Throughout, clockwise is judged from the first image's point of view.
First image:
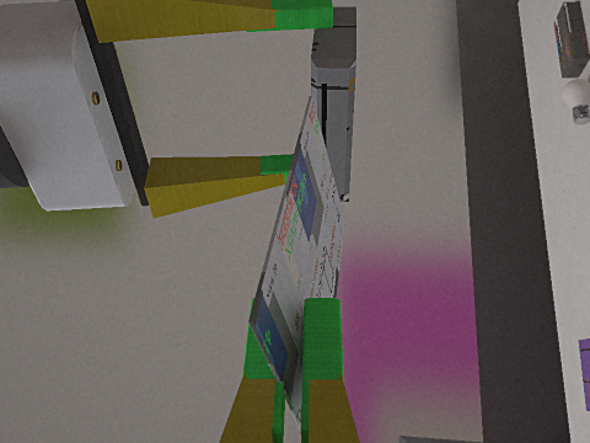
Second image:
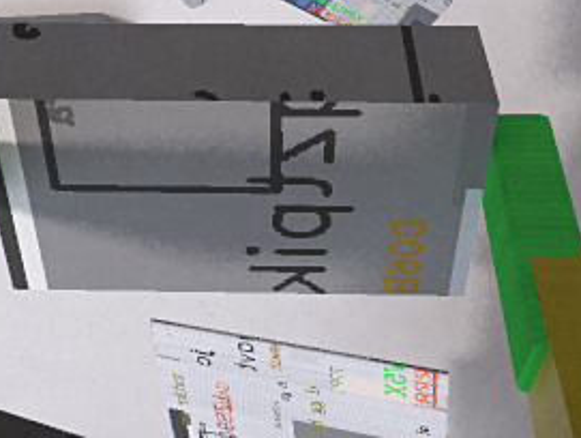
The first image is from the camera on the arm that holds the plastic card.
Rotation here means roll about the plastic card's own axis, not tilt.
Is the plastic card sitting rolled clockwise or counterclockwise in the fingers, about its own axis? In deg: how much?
Counterclockwise, 13 degrees

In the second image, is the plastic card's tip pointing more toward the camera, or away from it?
Toward
